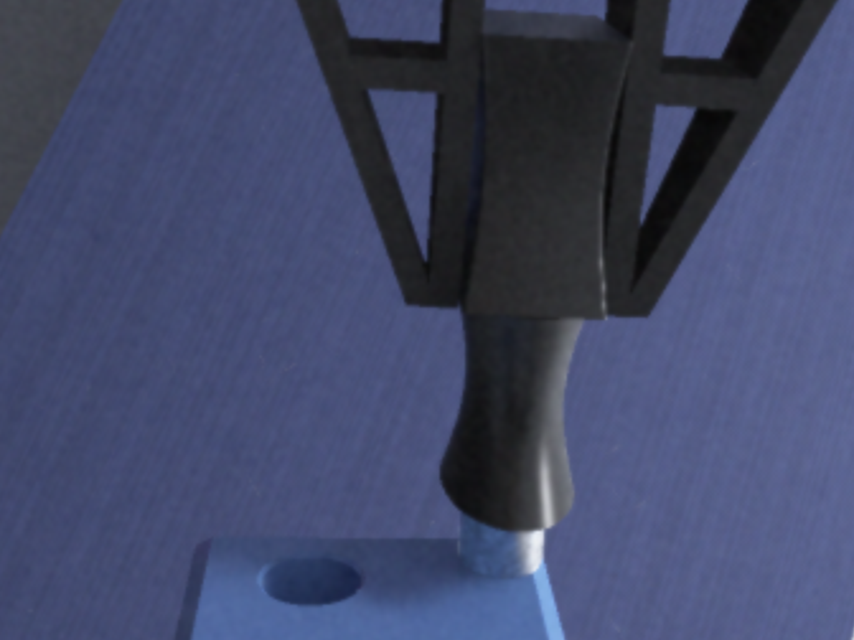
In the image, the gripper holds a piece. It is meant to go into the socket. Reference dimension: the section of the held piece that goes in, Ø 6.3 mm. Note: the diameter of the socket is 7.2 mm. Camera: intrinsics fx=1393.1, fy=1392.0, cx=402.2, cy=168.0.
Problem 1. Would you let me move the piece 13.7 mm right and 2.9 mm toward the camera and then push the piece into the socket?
No. That move goes the wrong way. Tilt the piece's tail end 2.2° left, pivoting on its tip. Shift the piece 13.7 mm left and 2.9 mm toward the camera. Then slide it straight in.
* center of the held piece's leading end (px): [499, 558]
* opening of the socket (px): [311, 577]
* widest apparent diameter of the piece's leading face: 85 px
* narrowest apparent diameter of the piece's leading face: 41 px
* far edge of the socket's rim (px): [315, 553]
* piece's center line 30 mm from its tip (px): [532, 165]
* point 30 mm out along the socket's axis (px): [315, 174]
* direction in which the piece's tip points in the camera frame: [-0.06, 0.97, 0.22]

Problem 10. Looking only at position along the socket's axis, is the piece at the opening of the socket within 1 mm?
yes
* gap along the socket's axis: 0.4 mm
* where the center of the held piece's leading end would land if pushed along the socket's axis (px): [499, 562]
